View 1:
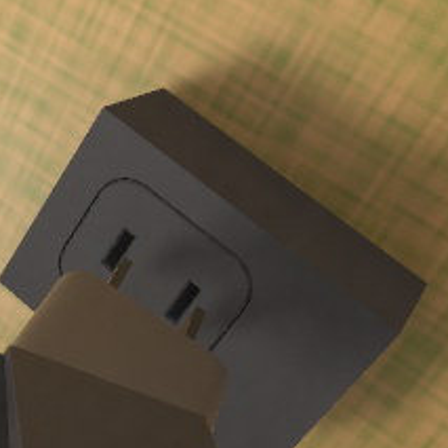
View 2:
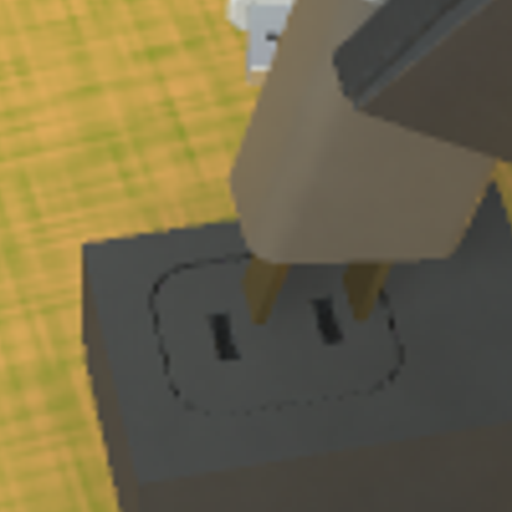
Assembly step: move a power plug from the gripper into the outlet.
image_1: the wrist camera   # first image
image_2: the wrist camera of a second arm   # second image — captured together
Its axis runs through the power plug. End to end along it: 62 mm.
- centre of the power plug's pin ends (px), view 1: (154, 298)
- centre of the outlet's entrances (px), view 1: (150, 276)
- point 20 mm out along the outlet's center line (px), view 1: (94, 316)
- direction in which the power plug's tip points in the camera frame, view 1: [0.36, -0.39, 0.85]
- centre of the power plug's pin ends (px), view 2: (303, 303)
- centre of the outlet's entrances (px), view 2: (275, 326)
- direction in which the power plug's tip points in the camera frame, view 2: [-0.22, 0.61, 0.76]
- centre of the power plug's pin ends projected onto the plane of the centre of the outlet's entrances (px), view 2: (301, 324)
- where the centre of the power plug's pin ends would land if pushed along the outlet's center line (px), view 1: (165, 290)
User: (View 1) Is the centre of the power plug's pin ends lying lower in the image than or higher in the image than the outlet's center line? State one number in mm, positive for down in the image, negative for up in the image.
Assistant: 2
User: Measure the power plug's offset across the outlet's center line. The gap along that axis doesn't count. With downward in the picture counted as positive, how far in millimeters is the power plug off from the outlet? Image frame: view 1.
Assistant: +2 mm
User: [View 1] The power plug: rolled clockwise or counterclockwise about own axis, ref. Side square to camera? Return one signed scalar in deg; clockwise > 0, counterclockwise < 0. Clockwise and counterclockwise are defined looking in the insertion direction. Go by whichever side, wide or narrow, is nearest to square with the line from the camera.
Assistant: 8
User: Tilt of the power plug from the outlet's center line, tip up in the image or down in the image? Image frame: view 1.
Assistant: up
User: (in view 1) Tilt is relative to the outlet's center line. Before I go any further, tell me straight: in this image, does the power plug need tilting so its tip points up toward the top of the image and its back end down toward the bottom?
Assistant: No
